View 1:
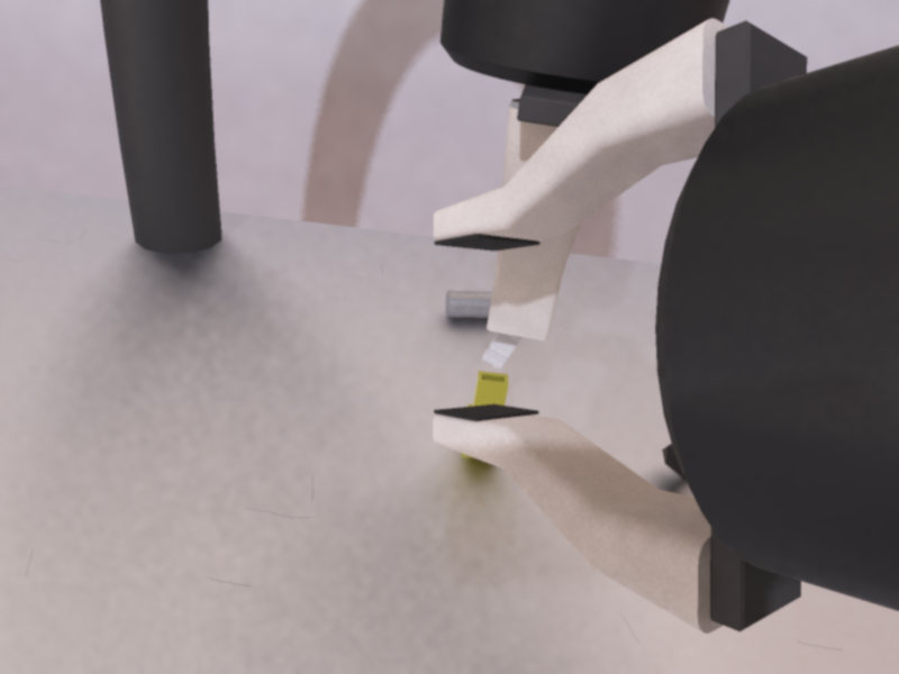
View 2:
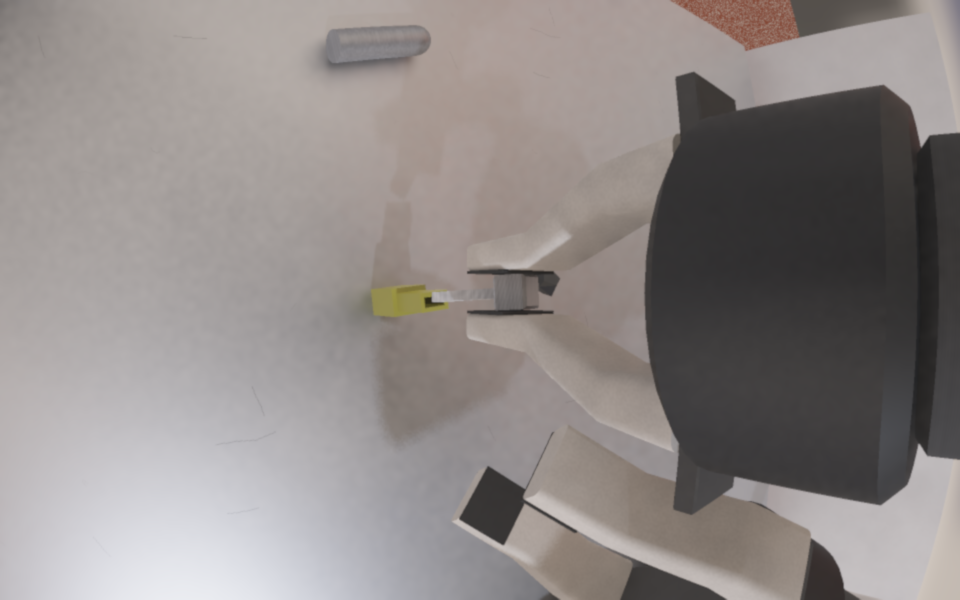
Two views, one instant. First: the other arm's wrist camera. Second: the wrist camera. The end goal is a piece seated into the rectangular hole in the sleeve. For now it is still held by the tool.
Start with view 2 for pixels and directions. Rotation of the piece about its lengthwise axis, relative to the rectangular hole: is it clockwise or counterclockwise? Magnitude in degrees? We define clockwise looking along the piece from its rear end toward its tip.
7 deg clockwise

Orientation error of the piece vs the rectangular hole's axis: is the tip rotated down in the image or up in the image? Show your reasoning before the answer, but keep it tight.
Tip at (438, 297)
30 mm back along its center line: (511, 292)
If it were straight, that would be at (489, 297)
The difference has a component of 6.1 px up in the image
At about 3.05 px/mm, that's 6.1 / 3.05 = 2.0 mm
Its rear end leans asin(2.0 / 30) = 4° that way, so its tip points down in the image
=> down

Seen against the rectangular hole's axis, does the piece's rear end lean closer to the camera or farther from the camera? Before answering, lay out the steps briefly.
If it were straight, the piece would be seen about 33° from end-on
It's seen about 55° from end-on
Its rear end leans 55 - 33 = 22° farther from the camera, so its tip points closer to the camera
=> farther

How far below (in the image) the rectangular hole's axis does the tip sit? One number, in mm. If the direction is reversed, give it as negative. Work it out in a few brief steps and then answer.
Tip at (438, 297), rectangular hole at (434, 301)
Gap along the axis ≈ 5.7 mm
Pushed straight in, it lands at (430, 296)
Its miss has a component of 4.1 px up in the image
Scale that way ≈ 2.65 px/mm
Offset = 4.1 / 2.65 = 1.5 mm
=> -1.5

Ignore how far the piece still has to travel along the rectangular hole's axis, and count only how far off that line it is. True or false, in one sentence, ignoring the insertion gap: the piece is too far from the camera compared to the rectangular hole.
False, it is not too far from the camera.
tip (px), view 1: (490, 362)
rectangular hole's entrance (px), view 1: (493, 377)
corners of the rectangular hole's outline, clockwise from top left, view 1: (482, 373), (503, 376), (504, 381), (482, 379)
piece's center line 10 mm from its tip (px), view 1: (503, 344)
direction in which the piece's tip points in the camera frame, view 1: [-0.47, 0.74, 0.47]
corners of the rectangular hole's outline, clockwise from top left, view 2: (424, 297), (443, 294), (444, 304), (425, 307)
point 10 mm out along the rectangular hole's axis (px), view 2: (449, 301)
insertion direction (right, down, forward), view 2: [-0.61, -0.01, 0.79]
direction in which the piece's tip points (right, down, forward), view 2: [-0.86, 0.05, 0.51]
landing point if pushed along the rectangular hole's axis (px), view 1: (488, 374)

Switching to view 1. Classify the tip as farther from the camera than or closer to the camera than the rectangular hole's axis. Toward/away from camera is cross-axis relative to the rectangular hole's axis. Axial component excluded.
farther
